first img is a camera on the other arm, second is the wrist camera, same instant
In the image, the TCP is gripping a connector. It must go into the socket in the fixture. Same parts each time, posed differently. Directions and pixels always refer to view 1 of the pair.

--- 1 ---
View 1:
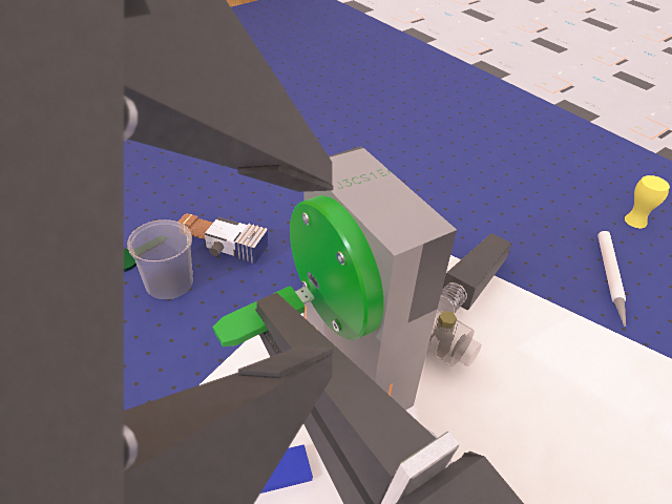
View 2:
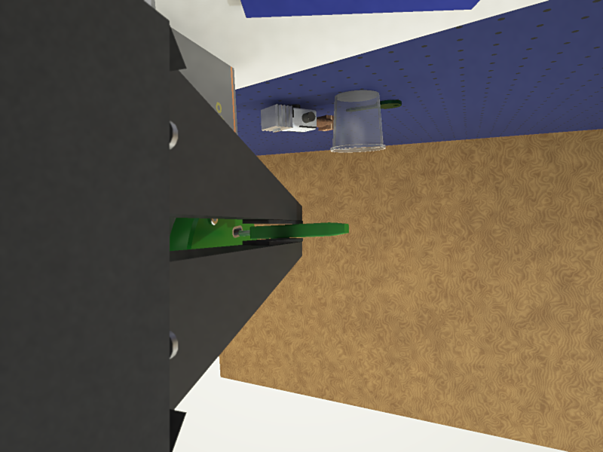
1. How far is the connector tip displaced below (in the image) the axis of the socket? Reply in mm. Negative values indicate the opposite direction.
5.1

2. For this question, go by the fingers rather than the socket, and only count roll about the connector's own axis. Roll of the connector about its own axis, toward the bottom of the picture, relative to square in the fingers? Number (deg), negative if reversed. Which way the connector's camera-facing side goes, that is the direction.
0

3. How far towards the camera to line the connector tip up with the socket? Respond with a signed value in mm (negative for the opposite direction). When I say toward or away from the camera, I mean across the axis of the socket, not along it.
-4.2

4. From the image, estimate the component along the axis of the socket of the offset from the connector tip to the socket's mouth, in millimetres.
5.5 mm

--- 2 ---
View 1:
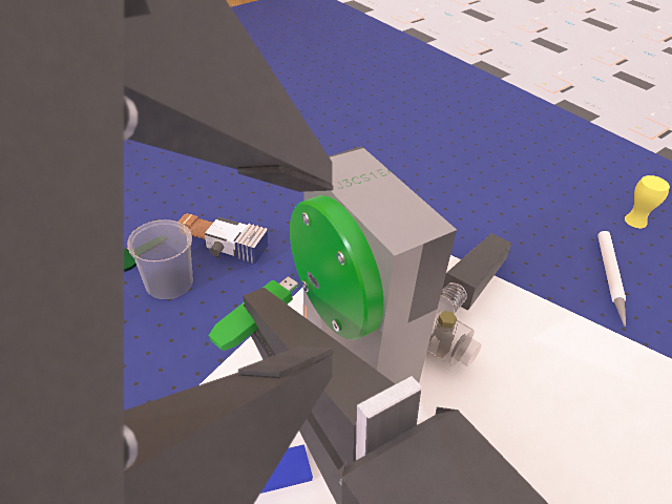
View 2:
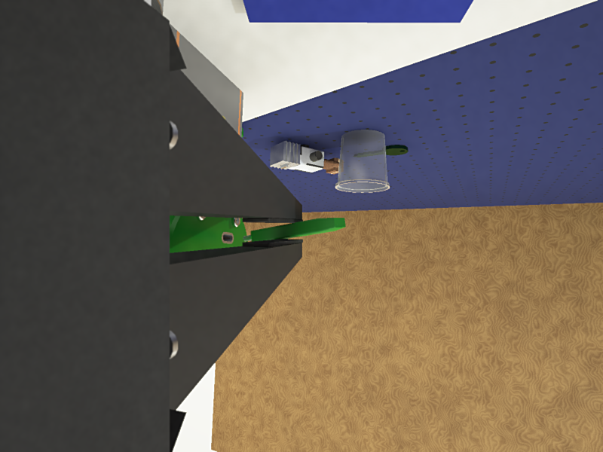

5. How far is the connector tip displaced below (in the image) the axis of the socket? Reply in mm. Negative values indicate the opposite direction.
-3.2

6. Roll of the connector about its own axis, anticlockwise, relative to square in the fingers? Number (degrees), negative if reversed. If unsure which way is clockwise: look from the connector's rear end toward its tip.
1

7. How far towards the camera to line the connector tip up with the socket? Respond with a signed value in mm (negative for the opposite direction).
2.9

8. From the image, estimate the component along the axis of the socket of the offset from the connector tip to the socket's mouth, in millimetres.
8.6 mm

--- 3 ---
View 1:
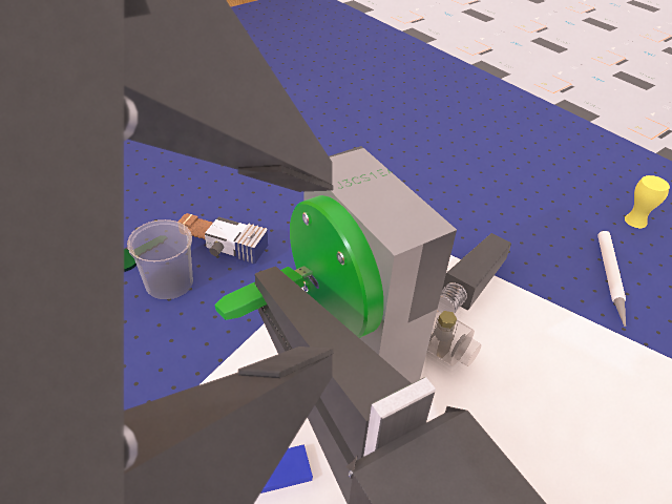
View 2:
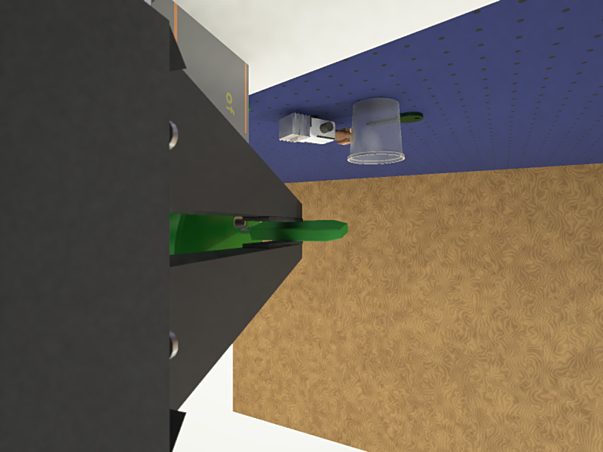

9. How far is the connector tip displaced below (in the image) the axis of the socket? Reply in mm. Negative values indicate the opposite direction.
-5.3

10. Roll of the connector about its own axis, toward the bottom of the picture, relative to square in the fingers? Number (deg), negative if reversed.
-16

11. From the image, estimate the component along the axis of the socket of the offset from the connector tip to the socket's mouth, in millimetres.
0.4 mm

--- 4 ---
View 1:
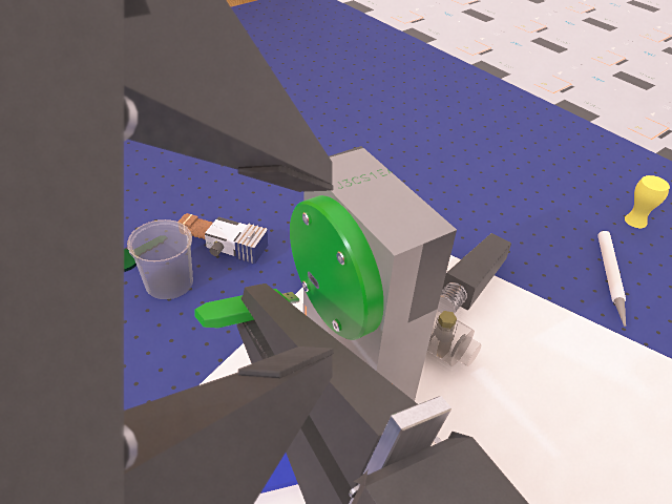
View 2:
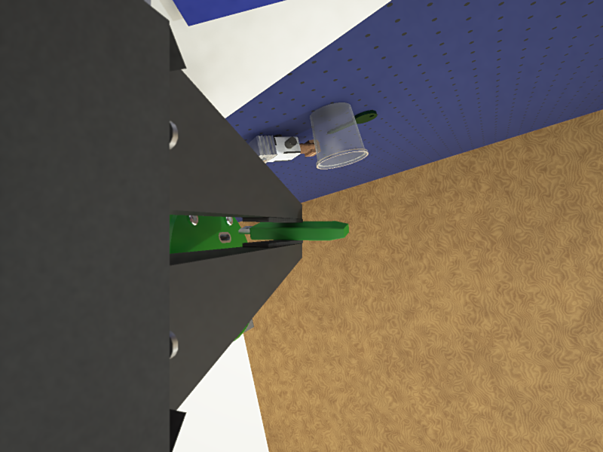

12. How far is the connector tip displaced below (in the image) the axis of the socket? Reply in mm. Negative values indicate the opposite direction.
4.3

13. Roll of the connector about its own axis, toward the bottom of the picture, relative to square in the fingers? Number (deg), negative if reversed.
-13

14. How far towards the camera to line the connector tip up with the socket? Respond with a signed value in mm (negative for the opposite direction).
-2.8

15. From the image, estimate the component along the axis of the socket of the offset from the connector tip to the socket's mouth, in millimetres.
12.7 mm

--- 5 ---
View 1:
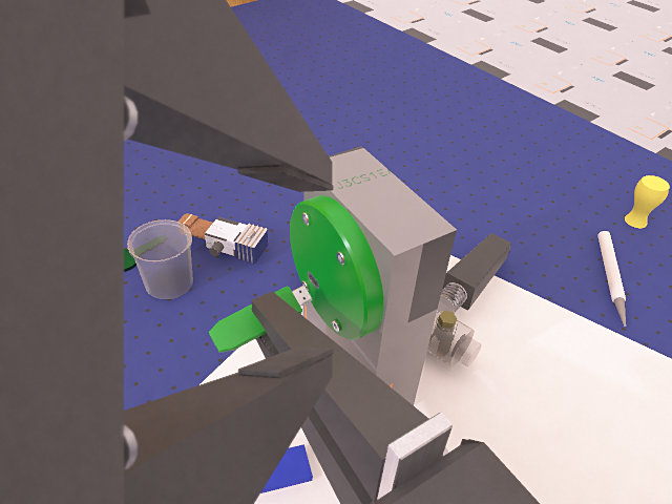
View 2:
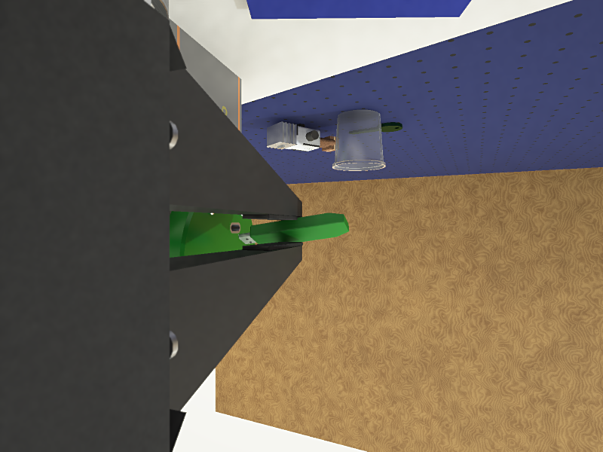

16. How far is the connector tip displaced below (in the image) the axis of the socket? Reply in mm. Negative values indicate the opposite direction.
4.6

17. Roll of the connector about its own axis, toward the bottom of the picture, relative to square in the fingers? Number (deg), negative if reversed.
25

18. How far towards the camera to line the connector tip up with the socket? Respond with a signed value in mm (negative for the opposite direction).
-10.4

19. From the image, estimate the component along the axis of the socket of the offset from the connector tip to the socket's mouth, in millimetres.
8.7 mm
